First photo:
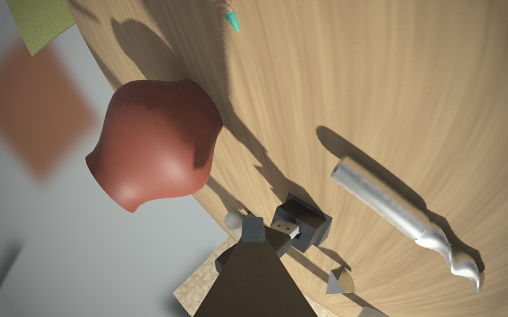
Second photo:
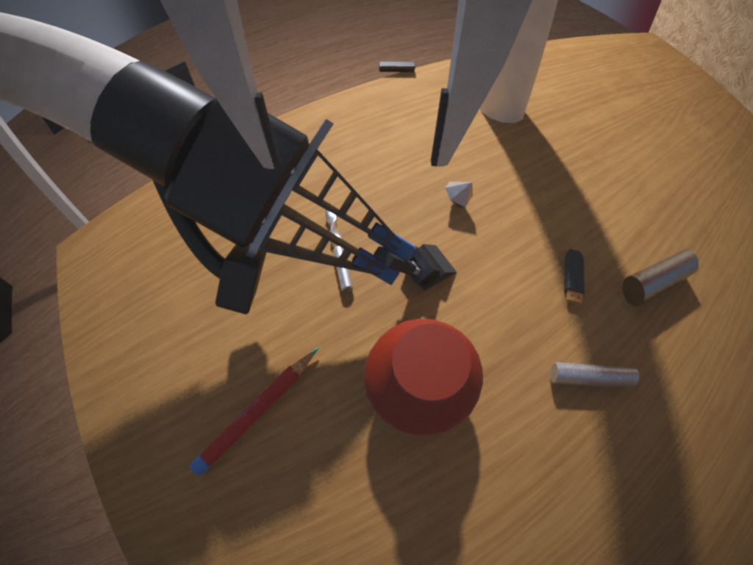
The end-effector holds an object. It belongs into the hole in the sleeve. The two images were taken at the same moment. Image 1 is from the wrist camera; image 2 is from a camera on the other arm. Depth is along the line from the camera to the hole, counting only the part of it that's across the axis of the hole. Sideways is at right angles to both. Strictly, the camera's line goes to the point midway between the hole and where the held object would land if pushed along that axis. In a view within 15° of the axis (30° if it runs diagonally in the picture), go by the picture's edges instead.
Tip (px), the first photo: [288, 226]
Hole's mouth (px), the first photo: [290, 230]
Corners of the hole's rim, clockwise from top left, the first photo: [282, 220], [302, 232], [298, 239], [280, 227]
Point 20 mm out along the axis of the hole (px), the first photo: [268, 246]
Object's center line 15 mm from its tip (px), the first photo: [272, 239]
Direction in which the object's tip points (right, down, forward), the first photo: [0.63, -0.19, 0.75]
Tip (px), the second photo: [413, 268]
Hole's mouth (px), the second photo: [415, 264]
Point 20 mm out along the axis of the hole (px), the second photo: [403, 261]
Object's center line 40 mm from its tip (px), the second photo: [387, 257]
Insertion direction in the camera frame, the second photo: [0.53, 0.08, 0.84]
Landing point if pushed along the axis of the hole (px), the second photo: [414, 268]
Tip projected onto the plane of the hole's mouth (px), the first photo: [290, 225]

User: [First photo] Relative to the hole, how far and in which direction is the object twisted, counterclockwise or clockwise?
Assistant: It's twisted 16° counterclockwise.

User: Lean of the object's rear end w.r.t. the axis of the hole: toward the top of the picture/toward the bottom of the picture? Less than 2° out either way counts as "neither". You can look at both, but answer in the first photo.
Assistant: Down

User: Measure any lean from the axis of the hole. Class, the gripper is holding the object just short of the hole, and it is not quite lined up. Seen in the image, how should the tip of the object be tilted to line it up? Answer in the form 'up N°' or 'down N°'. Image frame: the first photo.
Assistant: down 3°
